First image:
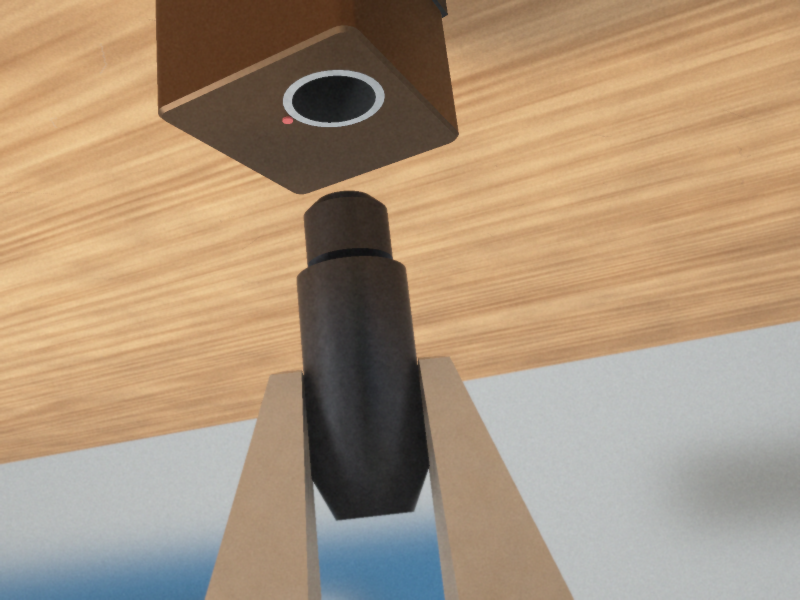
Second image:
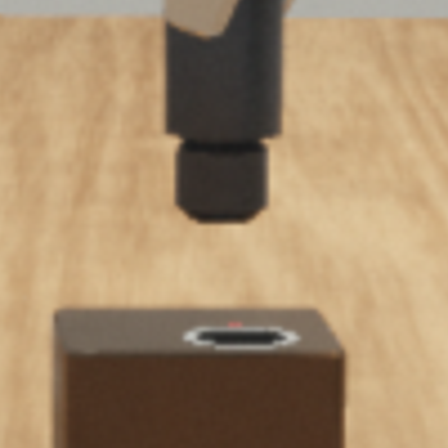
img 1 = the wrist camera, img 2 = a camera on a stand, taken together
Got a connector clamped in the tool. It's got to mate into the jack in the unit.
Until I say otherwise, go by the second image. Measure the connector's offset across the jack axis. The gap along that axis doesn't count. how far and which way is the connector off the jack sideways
4 mm left

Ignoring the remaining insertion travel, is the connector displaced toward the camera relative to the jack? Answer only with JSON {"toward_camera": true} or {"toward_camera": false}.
{"toward_camera": false}

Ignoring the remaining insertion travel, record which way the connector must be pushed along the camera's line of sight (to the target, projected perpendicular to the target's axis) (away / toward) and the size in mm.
Toward, 2 mm

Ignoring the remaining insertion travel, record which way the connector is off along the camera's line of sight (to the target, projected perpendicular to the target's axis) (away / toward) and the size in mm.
Away, 2 mm
